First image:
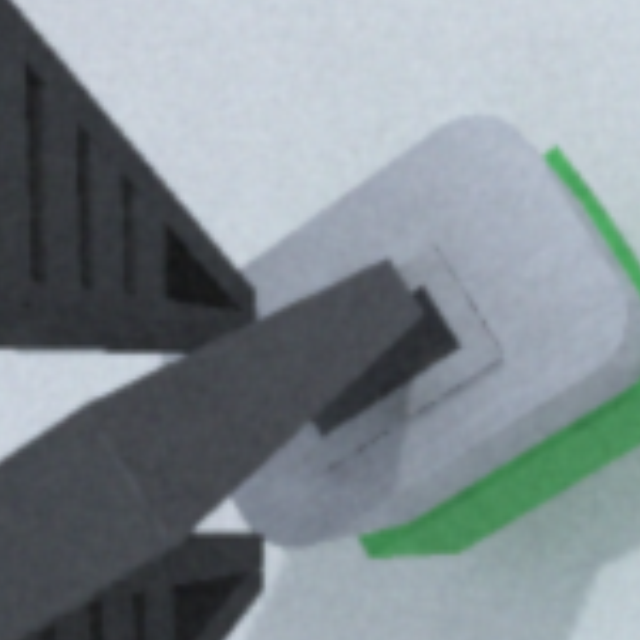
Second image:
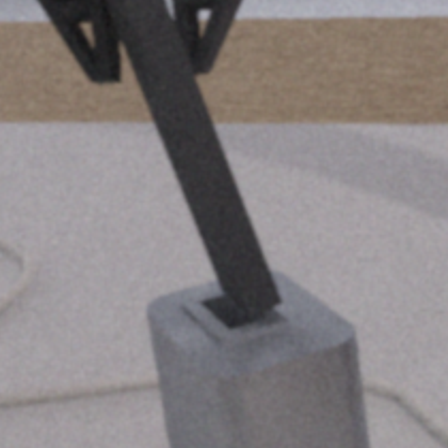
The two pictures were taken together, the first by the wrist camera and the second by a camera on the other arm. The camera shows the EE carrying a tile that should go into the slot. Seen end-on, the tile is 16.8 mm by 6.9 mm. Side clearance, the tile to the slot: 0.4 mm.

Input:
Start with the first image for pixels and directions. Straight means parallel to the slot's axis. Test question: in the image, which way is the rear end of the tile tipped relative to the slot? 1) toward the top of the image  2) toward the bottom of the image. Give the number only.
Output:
2

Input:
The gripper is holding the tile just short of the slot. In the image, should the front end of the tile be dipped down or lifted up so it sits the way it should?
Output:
down

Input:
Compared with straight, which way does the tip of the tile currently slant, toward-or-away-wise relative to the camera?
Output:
Away from the camera

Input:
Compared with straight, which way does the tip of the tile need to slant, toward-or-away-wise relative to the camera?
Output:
Toward the camera

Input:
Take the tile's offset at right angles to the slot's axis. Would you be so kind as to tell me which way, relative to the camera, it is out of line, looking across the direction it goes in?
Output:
Away from the camera

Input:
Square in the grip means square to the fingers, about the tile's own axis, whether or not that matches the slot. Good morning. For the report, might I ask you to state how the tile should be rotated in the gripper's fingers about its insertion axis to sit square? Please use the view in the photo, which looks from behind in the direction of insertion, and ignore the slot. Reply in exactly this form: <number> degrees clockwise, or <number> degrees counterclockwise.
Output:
29.9 degrees clockwise

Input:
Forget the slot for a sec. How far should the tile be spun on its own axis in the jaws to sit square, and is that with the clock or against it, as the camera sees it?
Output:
29.9 degrees with the clock

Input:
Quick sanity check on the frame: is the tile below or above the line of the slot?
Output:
Above

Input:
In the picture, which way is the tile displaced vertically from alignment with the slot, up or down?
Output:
Up

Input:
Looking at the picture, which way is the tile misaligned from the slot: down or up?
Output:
Up
